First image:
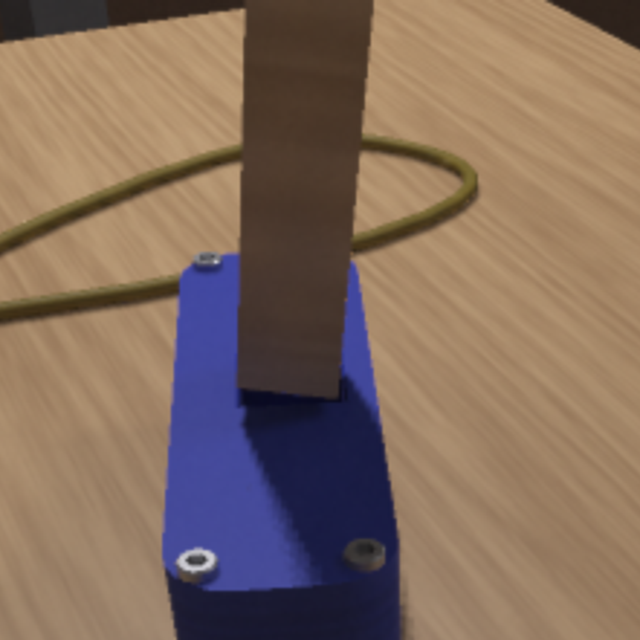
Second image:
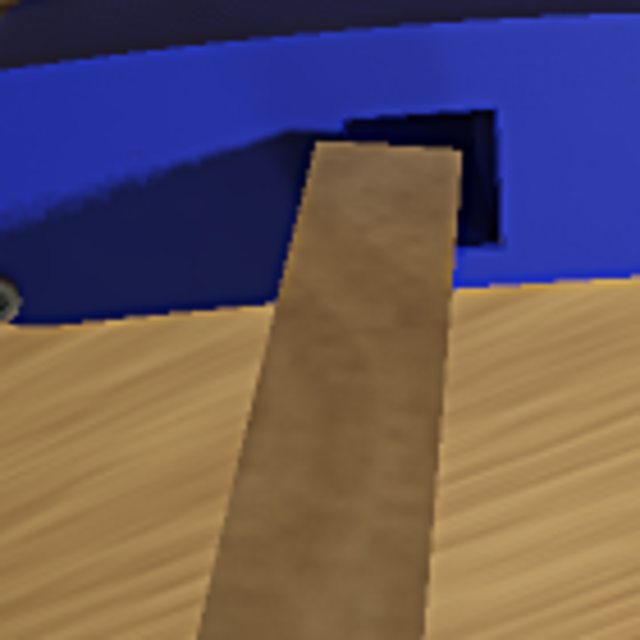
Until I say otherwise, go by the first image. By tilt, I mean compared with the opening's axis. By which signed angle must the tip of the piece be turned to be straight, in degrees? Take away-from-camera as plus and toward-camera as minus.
-7°
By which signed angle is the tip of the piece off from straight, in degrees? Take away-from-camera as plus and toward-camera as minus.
+7°
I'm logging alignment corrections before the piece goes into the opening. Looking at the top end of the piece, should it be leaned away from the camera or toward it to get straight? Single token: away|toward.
away
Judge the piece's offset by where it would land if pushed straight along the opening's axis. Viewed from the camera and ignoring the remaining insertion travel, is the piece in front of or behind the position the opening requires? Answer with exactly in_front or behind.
in_front
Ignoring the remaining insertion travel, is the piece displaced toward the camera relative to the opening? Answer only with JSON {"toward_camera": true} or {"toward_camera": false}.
{"toward_camera": true}
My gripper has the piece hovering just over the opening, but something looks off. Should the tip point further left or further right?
Further right.
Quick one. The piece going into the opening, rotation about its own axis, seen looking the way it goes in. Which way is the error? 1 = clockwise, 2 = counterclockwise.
1
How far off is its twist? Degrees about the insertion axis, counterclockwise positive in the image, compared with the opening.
-6
